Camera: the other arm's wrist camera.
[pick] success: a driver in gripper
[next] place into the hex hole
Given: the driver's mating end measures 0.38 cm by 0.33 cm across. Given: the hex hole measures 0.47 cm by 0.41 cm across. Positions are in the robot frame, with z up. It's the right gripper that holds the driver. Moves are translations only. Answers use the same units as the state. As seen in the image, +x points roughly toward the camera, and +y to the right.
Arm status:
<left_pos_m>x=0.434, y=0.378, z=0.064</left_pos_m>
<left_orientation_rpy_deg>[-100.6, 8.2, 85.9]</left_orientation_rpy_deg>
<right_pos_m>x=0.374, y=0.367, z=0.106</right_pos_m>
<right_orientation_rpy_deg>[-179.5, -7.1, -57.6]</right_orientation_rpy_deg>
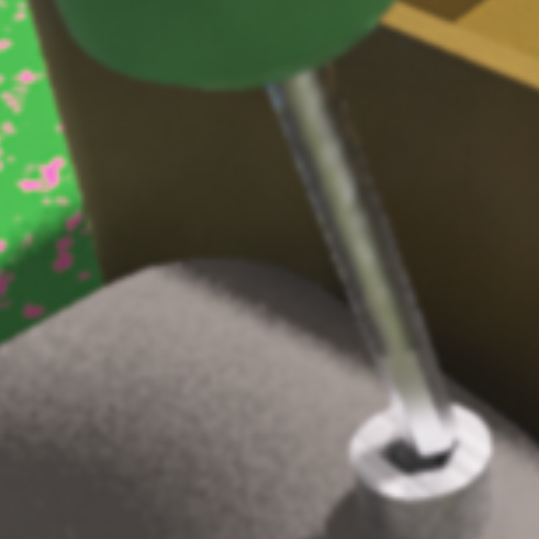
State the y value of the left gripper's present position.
0.378 m

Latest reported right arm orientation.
[-179.5, -7.1, -57.6]

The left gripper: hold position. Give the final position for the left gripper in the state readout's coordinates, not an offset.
x=0.434, y=0.378, z=0.064
